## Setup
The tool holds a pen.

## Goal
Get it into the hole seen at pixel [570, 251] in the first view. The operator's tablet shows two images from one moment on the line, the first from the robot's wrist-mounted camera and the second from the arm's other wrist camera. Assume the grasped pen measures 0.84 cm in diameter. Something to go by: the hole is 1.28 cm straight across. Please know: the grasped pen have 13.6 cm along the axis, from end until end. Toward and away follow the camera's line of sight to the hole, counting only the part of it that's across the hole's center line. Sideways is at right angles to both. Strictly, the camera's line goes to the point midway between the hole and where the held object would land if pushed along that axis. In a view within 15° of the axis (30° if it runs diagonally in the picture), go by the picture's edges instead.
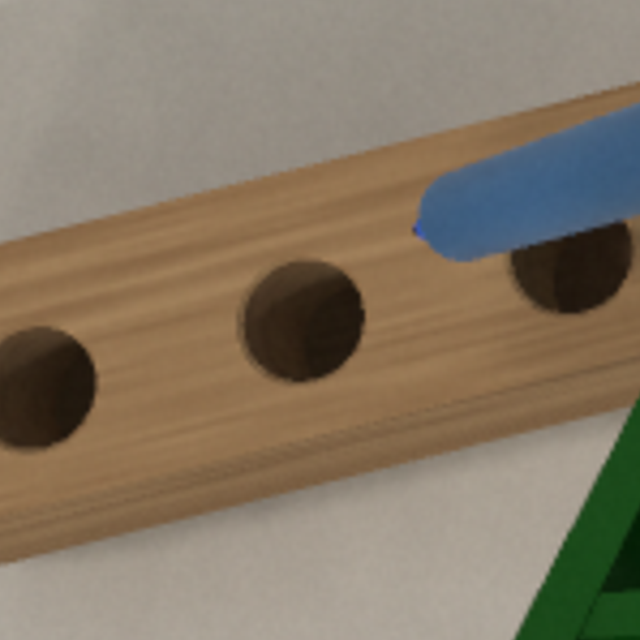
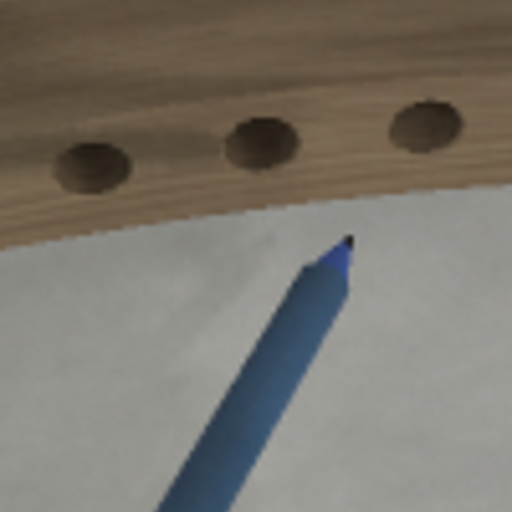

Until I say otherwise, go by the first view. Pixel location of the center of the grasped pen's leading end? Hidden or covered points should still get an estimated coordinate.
(416, 230)

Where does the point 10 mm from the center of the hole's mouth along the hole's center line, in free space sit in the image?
(549, 236)

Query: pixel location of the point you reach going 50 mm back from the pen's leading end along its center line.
(621, 165)

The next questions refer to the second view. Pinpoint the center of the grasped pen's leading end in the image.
(351, 236)

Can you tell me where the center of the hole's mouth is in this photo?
(260, 146)

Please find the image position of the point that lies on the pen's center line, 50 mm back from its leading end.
(231, 444)

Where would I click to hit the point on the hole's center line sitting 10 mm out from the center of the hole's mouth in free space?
(273, 187)

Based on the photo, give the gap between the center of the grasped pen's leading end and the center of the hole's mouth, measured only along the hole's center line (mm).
21.6 mm

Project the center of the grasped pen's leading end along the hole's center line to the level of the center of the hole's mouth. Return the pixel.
(320, 145)

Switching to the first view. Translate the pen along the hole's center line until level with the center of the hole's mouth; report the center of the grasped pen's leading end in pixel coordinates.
(472, 263)

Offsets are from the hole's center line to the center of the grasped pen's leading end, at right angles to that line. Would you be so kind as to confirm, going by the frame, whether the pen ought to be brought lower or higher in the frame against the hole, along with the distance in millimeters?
Higher, 1.1 mm

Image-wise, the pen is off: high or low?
Low

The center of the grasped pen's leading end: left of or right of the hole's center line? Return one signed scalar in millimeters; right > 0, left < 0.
-10.2

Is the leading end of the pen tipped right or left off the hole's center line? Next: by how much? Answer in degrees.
left, 34°

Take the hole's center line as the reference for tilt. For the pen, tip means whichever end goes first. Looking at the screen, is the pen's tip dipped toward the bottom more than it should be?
No
